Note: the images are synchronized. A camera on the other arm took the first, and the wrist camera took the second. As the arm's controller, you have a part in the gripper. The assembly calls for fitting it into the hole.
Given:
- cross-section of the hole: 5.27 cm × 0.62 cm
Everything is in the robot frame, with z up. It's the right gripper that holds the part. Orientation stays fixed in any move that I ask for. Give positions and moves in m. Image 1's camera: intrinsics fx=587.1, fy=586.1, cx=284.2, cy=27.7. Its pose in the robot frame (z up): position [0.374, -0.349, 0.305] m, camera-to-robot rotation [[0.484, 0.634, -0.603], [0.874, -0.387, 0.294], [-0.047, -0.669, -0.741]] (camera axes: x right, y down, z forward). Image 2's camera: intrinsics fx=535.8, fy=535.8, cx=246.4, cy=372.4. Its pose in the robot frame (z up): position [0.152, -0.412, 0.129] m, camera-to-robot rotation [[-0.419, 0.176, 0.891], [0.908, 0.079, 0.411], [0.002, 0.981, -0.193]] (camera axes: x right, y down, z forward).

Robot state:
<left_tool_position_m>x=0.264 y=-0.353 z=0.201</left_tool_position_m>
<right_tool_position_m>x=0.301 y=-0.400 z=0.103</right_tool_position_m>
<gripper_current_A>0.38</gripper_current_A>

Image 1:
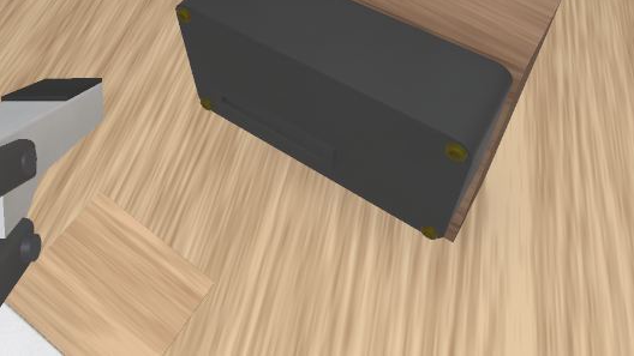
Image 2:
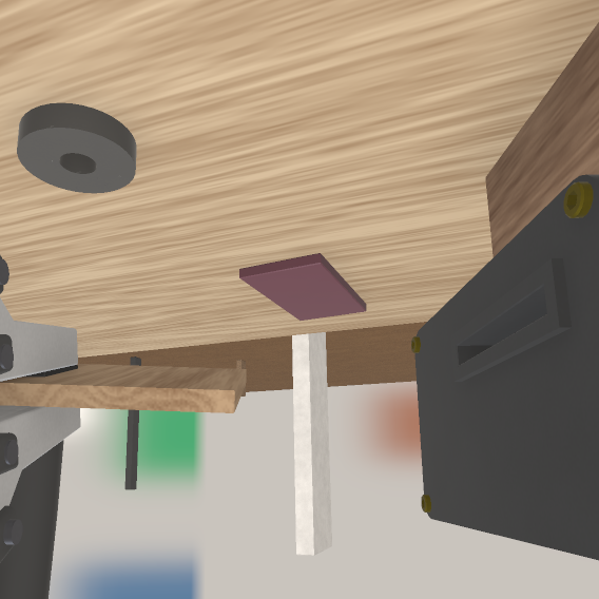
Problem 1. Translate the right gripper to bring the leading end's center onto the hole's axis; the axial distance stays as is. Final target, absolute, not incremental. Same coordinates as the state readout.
x=0.303 y=-0.399 z=0.089
